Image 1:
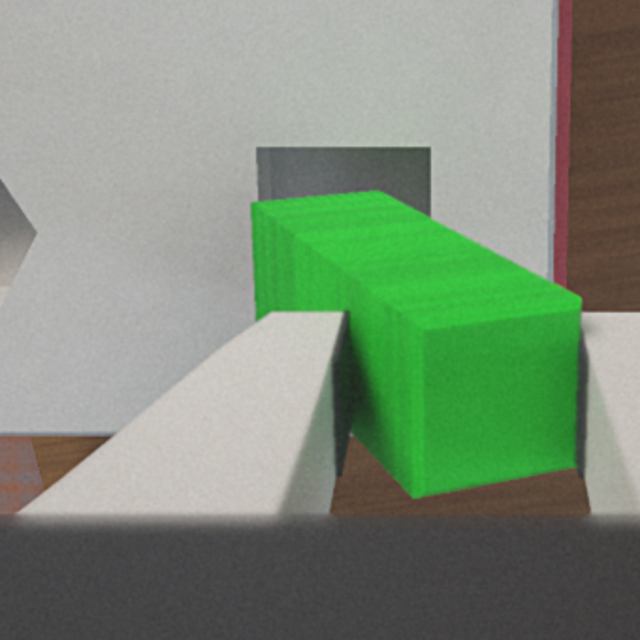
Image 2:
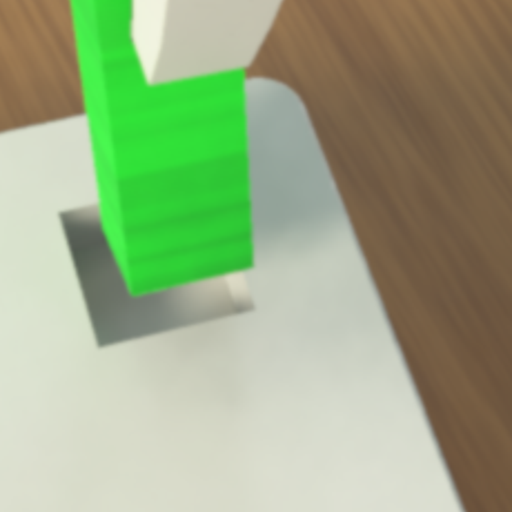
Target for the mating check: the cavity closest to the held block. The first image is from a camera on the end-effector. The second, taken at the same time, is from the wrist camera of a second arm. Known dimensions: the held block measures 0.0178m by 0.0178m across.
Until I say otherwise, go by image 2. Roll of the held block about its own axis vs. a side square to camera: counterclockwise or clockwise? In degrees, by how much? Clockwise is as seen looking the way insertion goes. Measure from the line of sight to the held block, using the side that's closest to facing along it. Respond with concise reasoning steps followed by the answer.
Across its tip, its midline runs from (122, 263) to (230, 239)
Square to the camera, that would run from (120, 256) to (233, 245)
So it's rolled about 12° counterclockwise
Answer: Counterclockwise, 12°

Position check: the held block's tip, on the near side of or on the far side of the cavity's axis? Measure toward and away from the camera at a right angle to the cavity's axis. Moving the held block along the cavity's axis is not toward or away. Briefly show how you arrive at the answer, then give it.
Image 2: tip at (176, 251), cavity at (155, 260)
Image 1: tip at (316, 260), cavity at (345, 232)
Let g be the gap along the axis, d the offset away from image 2's camera, and s the offset to the right in image 2
s ≈ 3.1 mm
In image 2 it looks 1.4 mm out along the axis: 0.51 g + 0.86 d - 0.01 s = 1.4
In image 1 it looks -2.4 mm across the axis (right is positive): 1.0 d + 0.07 s = -2.4
Solving: g = 7.2 mm, d = -2.6 mm
Answer: Near side

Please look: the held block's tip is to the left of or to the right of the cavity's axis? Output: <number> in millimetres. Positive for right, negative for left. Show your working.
Tip at (176, 251), cavity at (155, 260)
Gap along the axis ≈ 7.1 mm
Pushed straight in, it lands at (175, 276)
Its miss has a component of 20.9 px right
Scale that way ≈ 6.69 px/mm
Offset = 20.9 / 6.69 = 3.1 mm
Answer: 3.1

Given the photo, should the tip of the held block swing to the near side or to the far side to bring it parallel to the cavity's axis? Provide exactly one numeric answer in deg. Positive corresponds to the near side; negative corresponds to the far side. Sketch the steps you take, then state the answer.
If it were straight, the held block would be seen about 31° from end-on
It's seen about 55° from end-on
Its rear end leans 55 - 31 = 24° to the far side, so its tip points to the near side
Answer: -24

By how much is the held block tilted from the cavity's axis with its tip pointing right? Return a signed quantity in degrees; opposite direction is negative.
6

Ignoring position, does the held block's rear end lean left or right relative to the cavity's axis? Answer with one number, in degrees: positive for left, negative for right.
6

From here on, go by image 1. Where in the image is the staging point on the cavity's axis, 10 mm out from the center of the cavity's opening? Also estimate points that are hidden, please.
(338, 249)

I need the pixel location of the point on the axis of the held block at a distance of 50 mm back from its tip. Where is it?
(472, 377)

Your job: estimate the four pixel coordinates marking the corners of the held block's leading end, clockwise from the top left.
(254, 206), (371, 195), (373, 310), (259, 325)

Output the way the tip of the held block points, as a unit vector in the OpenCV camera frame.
[-0.41, -0.26, 0.88]

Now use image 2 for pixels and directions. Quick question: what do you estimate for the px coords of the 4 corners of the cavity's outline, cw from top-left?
(57, 212), (209, 177), (255, 309), (98, 348)

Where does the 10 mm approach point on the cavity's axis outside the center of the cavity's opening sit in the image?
(156, 224)

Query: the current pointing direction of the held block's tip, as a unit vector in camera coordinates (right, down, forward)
[0.08, 0.74, 0.67]

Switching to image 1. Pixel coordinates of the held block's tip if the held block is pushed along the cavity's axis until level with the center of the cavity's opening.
(321, 247)
